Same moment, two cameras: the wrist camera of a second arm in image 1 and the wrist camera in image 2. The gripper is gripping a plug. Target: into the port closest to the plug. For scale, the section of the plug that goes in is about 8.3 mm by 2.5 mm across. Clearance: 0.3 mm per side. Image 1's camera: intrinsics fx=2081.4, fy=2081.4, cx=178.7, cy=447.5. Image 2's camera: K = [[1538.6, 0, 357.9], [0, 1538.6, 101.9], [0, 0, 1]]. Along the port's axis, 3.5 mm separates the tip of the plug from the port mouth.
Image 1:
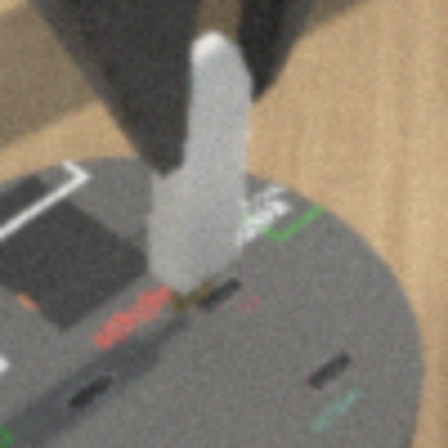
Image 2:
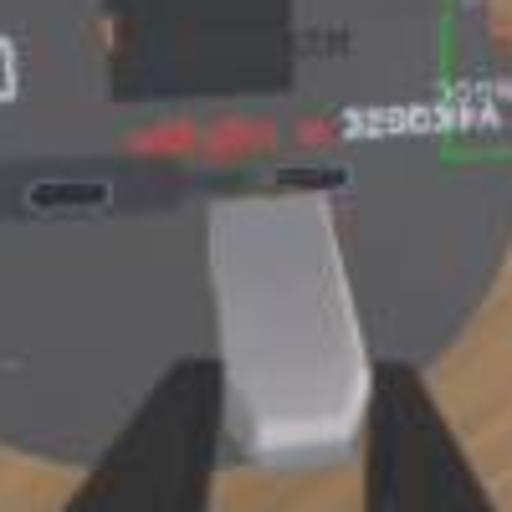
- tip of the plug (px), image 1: (192, 298)
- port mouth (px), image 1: (220, 295)
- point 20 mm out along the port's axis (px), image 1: (226, 196)
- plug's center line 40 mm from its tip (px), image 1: (203, 86)
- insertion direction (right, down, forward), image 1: [-0.03, 0.64, 0.77]
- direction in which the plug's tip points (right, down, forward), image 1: [-0.03, 0.64, 0.77]
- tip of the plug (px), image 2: (261, 194)
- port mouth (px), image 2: (311, 178)
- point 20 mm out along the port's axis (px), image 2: (332, 267)
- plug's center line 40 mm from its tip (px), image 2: (298, 404)
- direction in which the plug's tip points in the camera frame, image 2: [-0.14, -0.41, 0.90]
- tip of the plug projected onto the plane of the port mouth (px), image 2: (259, 180)
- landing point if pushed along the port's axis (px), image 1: (192, 314)
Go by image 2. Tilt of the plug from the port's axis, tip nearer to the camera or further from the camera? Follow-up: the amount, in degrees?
0°
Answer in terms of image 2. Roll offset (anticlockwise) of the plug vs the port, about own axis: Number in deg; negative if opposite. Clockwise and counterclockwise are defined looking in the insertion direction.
0
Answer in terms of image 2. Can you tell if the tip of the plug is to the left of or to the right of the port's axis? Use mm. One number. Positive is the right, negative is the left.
-5.8
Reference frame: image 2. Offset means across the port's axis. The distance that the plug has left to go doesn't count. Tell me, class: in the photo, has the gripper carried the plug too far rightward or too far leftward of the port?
It has carried it too far leftward.
